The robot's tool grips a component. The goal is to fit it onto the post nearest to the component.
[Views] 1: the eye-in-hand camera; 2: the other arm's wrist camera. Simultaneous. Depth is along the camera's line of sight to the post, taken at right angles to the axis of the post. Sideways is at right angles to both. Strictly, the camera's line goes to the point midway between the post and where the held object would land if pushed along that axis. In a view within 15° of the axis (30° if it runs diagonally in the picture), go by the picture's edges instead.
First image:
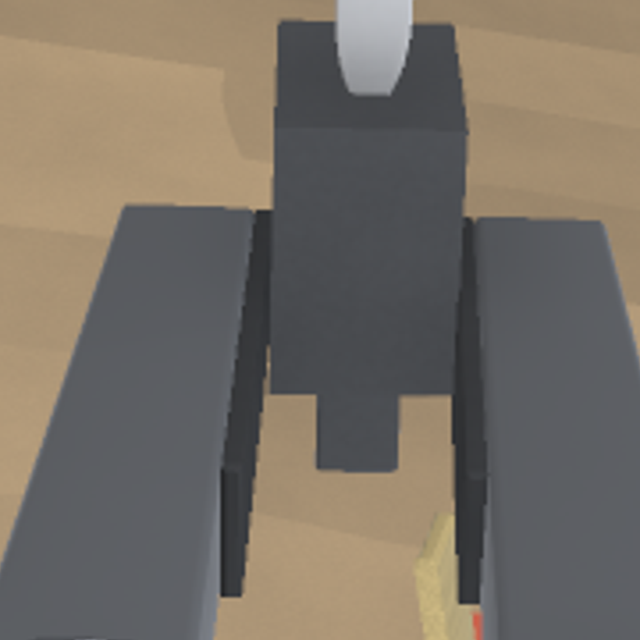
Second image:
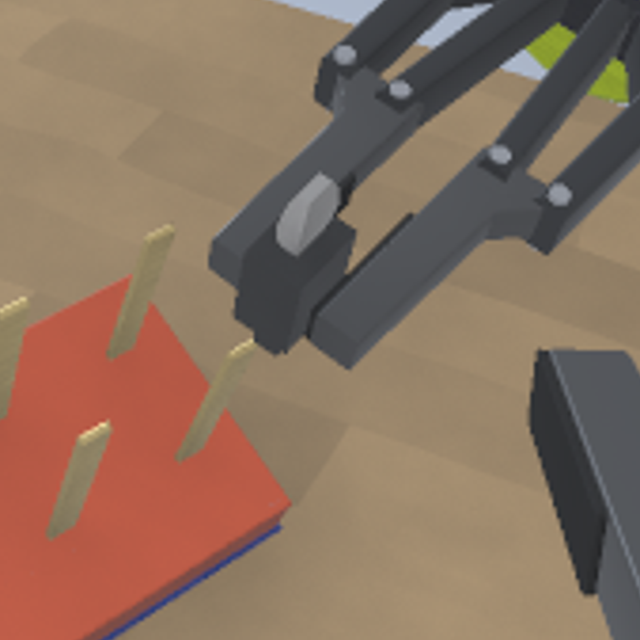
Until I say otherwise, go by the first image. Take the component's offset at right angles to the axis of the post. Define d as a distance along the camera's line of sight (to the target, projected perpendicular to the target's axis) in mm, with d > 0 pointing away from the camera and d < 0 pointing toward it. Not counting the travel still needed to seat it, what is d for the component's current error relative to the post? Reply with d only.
-2
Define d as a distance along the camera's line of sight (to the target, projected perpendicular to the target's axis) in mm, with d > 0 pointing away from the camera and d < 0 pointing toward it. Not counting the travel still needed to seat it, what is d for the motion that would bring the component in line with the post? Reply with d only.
2
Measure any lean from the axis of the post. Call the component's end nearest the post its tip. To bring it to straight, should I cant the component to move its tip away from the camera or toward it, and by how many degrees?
Tip toward the camera, 3°
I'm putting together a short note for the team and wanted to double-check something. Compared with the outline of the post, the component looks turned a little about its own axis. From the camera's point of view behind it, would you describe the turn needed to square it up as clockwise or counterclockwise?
Clockwise
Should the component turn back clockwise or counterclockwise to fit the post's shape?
clockwise
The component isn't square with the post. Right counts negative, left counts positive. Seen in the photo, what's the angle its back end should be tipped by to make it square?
10°
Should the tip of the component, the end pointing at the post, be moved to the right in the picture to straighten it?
Yes
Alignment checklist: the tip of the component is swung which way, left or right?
left
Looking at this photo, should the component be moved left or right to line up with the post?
It should be moved right.
